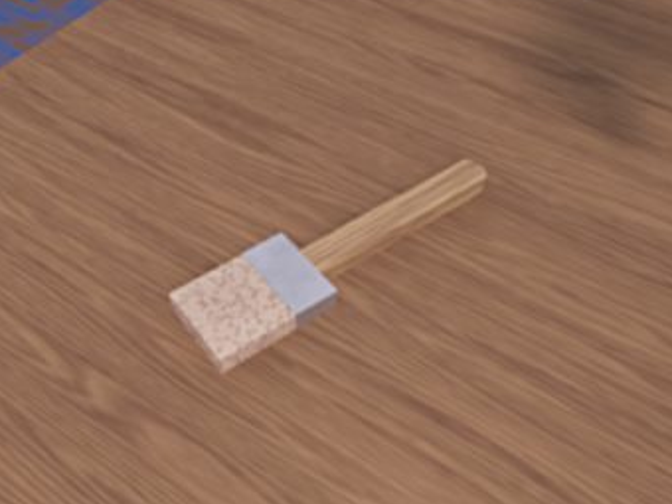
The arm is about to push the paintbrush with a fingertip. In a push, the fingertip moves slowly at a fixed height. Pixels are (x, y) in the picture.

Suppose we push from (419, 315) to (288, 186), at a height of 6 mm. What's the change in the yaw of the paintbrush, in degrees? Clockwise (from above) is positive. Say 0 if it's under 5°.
-47
